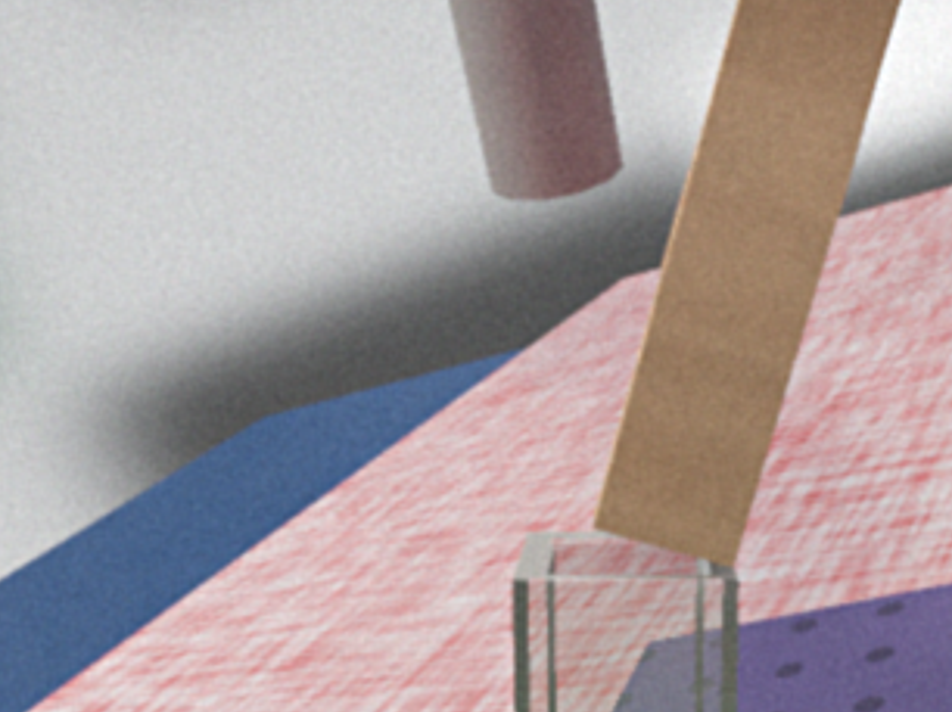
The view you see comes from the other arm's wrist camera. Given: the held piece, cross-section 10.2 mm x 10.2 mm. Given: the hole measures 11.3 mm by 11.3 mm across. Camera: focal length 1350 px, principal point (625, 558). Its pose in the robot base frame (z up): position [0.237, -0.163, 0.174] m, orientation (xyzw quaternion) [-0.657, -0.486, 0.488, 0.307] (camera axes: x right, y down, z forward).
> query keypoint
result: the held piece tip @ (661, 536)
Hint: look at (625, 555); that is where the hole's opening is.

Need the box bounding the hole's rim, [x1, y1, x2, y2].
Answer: [546, 538, 704, 573]

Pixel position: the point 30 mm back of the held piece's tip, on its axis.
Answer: (779, 126)

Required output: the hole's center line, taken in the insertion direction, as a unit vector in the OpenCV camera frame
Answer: [0.00, 0.97, 0.24]

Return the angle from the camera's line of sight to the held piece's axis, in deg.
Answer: 82°

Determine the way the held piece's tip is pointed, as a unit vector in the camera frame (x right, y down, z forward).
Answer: [-0.27, 0.95, 0.17]

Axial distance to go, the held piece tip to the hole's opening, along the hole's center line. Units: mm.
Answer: 1.9 mm

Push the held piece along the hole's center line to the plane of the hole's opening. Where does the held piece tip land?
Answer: (660, 561)

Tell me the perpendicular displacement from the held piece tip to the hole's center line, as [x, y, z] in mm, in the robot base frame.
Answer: [-2.1, -2.4, 0.7]

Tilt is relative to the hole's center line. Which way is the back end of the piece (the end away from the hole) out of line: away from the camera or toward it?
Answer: Away from the camera

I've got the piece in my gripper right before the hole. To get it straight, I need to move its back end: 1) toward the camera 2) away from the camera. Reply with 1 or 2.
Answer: 1

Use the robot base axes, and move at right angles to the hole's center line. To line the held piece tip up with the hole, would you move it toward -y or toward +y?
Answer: -y

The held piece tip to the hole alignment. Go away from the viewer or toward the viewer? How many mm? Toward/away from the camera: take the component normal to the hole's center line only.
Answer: Away, 1.9 mm

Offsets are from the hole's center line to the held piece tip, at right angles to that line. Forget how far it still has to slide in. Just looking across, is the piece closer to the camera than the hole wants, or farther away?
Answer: closer

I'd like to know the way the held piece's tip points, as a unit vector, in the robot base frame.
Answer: [0.15, -0.59, -0.80]

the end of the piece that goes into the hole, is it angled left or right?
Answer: left

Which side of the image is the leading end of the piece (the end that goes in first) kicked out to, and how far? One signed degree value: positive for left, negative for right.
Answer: 16°

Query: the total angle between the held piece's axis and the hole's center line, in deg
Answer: 16°
